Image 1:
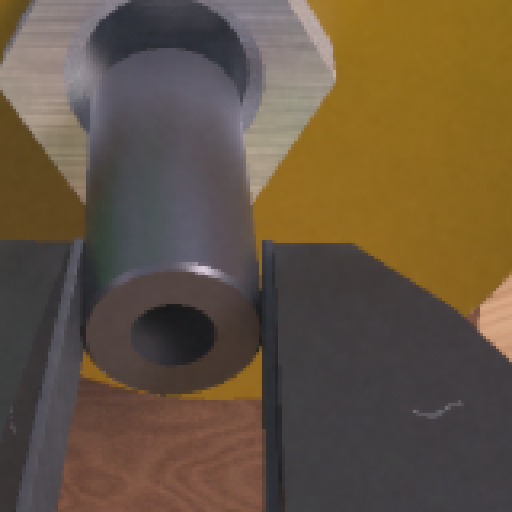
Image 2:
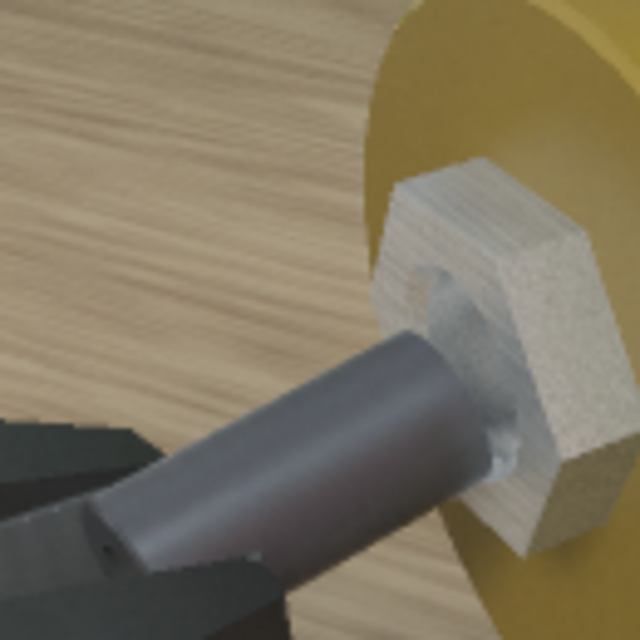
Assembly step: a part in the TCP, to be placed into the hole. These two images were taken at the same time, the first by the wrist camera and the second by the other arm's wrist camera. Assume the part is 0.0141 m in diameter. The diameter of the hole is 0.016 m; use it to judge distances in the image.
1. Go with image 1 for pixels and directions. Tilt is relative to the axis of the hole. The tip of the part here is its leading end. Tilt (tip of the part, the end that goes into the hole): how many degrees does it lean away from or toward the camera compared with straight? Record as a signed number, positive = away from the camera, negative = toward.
-6.8°
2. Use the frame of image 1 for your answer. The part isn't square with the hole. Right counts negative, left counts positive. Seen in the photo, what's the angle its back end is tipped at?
-5.3°
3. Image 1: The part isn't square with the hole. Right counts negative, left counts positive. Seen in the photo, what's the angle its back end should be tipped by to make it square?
5.3°
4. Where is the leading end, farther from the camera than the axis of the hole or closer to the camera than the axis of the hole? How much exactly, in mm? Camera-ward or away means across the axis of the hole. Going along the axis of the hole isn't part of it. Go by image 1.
2.2 mm farther
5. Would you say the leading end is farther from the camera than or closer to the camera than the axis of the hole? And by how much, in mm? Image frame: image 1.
2.2 mm farther
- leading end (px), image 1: x=165, y=112
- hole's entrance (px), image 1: x=163, y=80
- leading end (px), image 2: x=441, y=407
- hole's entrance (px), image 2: x=459, y=373
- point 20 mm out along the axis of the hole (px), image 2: x=236, y=454
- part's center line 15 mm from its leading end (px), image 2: x=286, y=493
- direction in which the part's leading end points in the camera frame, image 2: [0.77, -0.49, 0.41]
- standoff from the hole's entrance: 2.1 mm
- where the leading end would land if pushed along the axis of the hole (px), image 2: x=463, y=398
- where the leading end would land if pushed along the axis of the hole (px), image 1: x=166, y=101
